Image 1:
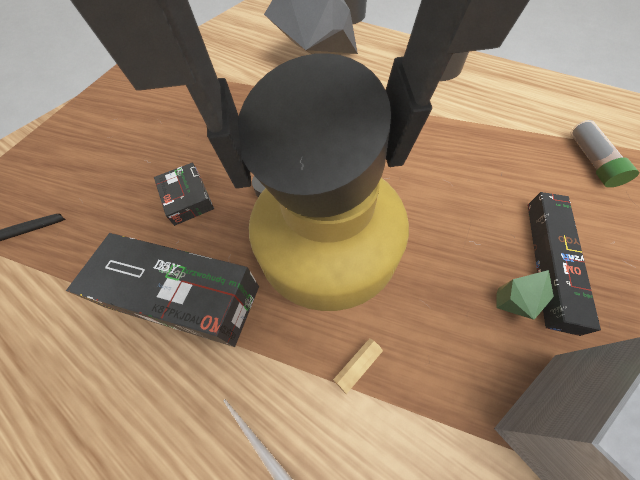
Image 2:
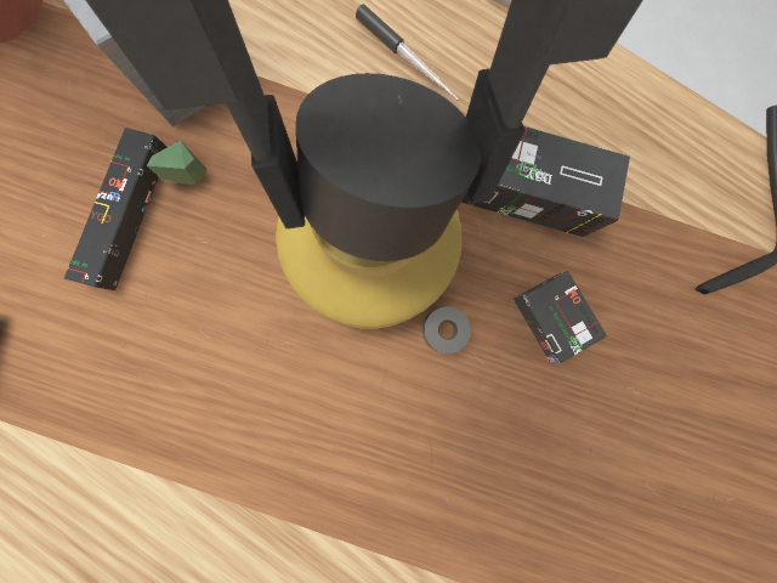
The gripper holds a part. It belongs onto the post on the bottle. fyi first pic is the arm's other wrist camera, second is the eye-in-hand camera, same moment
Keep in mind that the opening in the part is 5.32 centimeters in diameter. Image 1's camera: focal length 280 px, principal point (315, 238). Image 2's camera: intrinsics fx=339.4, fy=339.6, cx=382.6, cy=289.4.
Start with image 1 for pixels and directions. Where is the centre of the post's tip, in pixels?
(327, 179)

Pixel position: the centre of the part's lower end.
(322, 158)

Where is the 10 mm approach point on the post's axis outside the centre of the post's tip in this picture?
(327, 165)

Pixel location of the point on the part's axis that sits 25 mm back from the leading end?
(311, 125)

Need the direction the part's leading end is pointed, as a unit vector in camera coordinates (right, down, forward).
[0.18, 0.20, 0.96]

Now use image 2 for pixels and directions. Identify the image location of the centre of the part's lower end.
(376, 196)

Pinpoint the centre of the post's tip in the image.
(370, 208)

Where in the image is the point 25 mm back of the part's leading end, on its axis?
(390, 141)

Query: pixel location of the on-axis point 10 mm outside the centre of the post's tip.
(370, 198)

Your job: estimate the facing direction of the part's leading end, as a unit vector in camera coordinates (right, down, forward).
[-0.18, 0.44, 0.88]

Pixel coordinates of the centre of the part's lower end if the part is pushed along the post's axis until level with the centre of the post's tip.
(376, 210)

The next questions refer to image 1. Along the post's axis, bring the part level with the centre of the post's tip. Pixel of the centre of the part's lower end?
(322, 178)

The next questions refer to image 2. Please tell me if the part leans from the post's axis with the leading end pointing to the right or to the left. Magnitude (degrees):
left, 7°

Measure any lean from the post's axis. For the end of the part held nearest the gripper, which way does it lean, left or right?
right

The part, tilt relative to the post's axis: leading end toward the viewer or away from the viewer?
toward
